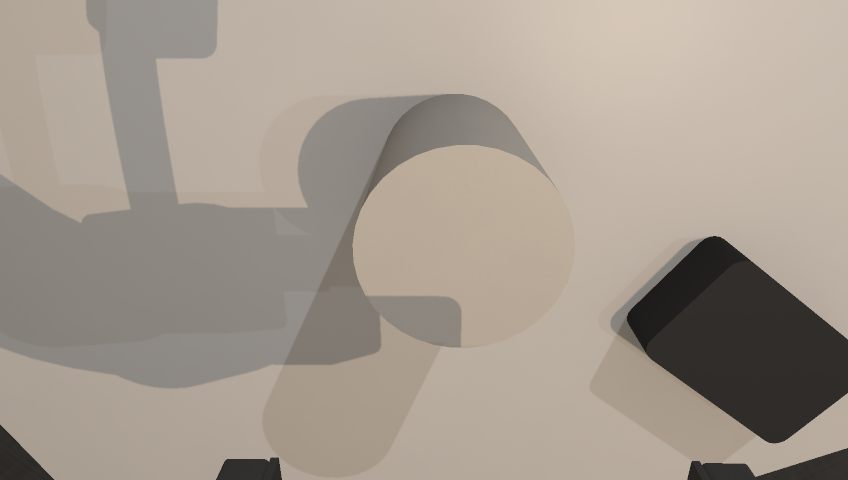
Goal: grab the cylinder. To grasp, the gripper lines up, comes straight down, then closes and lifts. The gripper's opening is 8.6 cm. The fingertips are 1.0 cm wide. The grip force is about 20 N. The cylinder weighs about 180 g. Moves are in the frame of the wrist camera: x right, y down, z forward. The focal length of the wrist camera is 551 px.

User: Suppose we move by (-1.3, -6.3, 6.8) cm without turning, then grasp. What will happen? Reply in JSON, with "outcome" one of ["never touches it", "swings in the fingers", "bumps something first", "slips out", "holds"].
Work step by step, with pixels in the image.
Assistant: Open fingertips: (295, 202) and (550, 201)
Their height above the table: 3.4 cm
Way in: clear.
The fingers overlap it by 4.9 cm from their tips.
Width at the pads: 5.5 cm
Once gripped, the pads press on it head-on.
Weight: about 180 g
Center of mass: (457, 201), 0.3 cm horizontally from the middle of where it's gripped
The pads can hold that.
Answer: {"outcome": "holds"}

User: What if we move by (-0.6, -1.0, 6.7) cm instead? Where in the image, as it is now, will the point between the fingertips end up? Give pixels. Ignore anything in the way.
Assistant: (444, 360)

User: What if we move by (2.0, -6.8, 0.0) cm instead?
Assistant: (575, 157)
